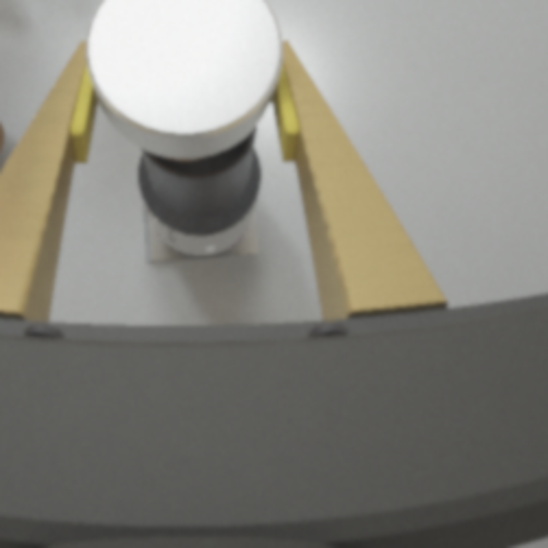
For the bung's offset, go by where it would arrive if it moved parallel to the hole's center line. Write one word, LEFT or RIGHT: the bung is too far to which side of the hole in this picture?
LEFT
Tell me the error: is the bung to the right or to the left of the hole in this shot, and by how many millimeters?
To the left, 2.8 millimeters
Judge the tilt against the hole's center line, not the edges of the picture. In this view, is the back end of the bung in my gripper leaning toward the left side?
No
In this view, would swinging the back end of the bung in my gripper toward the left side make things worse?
No
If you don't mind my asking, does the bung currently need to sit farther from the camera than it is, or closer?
closer
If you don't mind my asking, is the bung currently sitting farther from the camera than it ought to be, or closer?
farther
